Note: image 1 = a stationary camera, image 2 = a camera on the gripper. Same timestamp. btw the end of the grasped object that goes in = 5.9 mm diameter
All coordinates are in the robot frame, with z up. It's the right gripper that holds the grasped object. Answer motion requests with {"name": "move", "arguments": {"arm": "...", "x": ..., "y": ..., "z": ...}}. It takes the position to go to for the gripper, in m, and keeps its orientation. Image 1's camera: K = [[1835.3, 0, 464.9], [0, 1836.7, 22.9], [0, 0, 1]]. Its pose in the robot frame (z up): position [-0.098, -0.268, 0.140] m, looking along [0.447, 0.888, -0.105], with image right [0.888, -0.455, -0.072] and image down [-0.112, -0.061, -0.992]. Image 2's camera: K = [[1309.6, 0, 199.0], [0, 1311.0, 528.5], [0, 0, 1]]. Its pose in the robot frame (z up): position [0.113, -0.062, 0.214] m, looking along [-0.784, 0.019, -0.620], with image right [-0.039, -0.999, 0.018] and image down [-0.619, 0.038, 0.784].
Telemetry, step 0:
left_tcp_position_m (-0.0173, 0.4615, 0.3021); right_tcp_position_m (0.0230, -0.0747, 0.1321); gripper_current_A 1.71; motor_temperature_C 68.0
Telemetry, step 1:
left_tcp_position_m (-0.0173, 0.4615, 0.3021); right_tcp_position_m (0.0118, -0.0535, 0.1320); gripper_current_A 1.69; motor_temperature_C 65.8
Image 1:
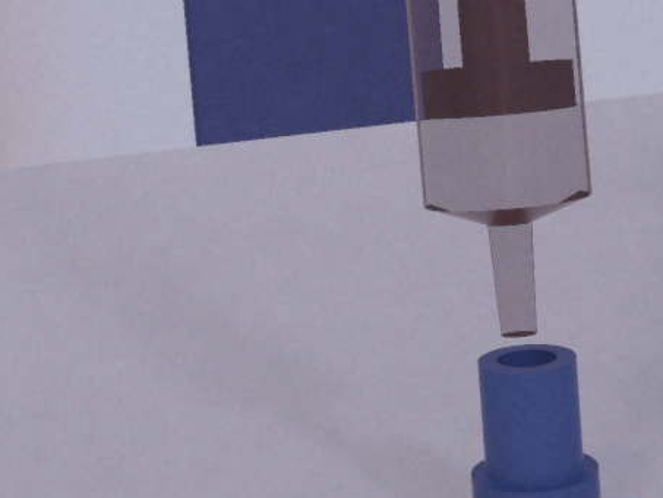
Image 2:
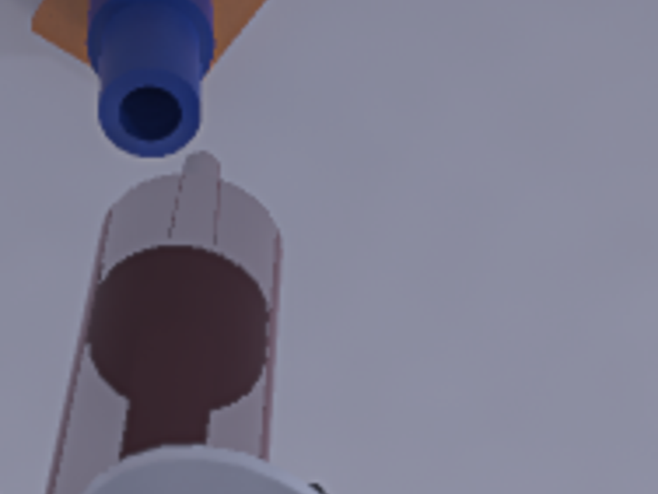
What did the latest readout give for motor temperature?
65.8 C
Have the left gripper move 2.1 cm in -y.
{"name": "move", "arguments": {"arm": "left", "x": -0.0173, "y": 0.4405, "z": 0.3021}}
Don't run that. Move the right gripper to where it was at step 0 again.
{"name": "move", "arguments": {"arm": "right", "x": 0.0230, "y": -0.0747, "z": 0.1321}}
